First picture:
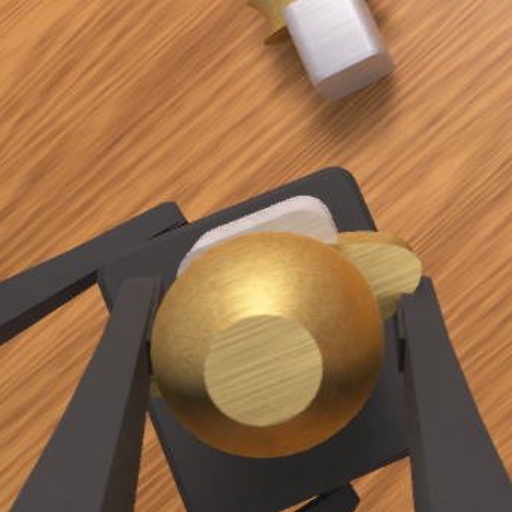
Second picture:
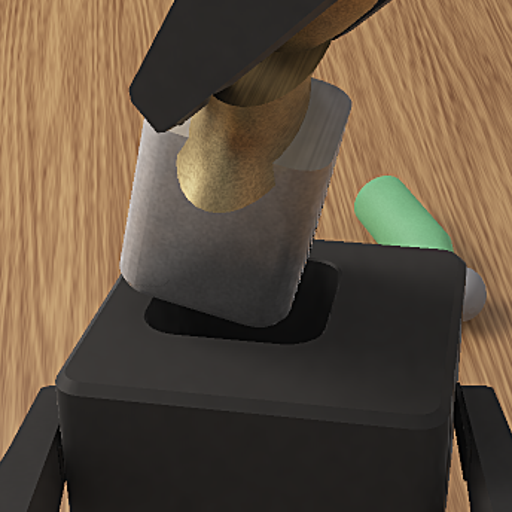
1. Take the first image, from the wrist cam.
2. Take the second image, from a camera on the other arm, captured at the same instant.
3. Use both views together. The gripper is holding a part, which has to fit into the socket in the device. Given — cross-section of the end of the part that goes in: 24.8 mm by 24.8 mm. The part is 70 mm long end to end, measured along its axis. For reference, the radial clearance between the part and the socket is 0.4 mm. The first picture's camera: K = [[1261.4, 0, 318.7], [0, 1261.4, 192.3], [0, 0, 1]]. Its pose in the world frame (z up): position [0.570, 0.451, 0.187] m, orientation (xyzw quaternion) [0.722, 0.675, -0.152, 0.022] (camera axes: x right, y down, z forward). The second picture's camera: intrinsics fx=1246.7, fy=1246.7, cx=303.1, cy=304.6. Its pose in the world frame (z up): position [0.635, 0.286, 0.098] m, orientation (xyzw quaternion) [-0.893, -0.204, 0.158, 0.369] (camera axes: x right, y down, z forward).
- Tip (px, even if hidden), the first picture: (279, 280)
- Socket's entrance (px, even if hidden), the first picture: (283, 309)
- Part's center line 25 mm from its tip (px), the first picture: (275, 304)
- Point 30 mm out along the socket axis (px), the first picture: (282, 289)
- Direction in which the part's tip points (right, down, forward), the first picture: [0.00, -0.08, 1.00]
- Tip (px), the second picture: (216, 262)
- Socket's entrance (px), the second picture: (246, 293)
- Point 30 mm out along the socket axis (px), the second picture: (242, 97)
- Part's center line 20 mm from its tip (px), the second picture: (243, 147)
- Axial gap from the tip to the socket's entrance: 4.1 mm
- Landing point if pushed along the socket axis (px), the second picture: (217, 287)
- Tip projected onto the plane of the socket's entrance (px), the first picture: (279, 283)
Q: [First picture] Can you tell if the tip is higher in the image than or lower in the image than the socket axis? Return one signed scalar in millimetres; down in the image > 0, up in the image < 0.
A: -4.6
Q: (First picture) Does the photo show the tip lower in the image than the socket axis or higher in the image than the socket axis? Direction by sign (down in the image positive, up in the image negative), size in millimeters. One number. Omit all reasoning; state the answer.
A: -4.6
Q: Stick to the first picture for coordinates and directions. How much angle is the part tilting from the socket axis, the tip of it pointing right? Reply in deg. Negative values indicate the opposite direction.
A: 1
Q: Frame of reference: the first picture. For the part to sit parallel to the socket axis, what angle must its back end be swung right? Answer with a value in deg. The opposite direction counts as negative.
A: 1
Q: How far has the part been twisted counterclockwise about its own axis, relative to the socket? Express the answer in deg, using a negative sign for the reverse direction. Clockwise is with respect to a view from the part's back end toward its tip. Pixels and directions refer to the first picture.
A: -1
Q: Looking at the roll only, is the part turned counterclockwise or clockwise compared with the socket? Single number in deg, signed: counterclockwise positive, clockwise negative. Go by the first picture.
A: -1
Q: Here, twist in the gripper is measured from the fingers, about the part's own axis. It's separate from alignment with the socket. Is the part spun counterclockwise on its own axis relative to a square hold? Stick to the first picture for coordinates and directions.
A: Yes
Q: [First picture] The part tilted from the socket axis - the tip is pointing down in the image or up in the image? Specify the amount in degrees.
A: 16 deg up
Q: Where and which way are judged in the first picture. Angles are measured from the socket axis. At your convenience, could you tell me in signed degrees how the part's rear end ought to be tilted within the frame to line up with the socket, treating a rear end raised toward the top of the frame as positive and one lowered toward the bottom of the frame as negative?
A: +16°
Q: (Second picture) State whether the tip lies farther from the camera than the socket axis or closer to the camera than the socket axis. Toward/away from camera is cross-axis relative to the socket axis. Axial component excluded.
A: Farther
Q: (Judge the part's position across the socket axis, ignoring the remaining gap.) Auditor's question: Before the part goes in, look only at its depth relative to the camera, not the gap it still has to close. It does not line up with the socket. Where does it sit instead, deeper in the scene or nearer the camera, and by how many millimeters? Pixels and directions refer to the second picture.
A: Deeper in the scene, 2.1 mm
